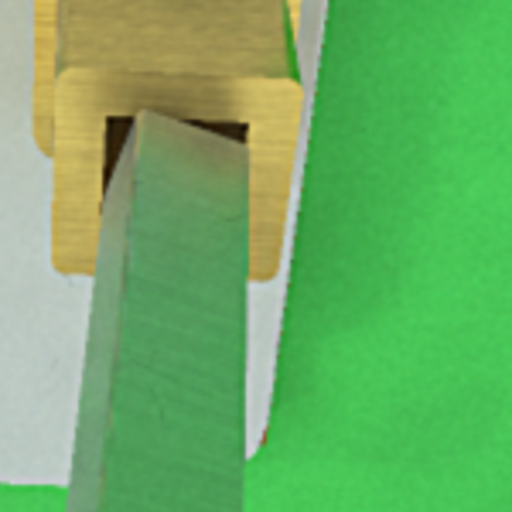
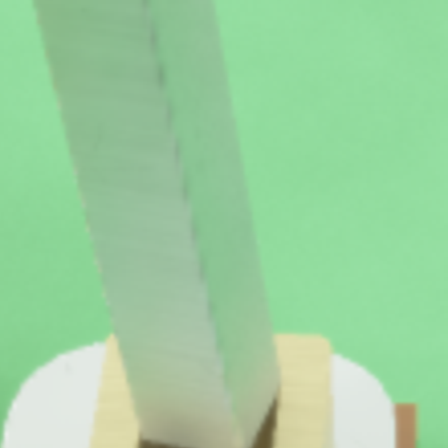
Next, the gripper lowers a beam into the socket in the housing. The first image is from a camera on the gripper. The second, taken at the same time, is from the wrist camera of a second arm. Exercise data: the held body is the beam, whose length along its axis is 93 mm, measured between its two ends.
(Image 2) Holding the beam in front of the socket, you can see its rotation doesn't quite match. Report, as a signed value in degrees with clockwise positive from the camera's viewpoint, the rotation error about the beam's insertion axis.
+16 degrees

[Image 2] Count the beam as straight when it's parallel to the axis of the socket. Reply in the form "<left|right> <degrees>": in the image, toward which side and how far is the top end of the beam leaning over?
left 4

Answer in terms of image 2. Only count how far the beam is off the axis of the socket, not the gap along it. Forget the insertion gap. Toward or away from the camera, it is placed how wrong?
Too far away from the camera

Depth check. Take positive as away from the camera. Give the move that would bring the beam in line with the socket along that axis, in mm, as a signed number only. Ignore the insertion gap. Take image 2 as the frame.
-1
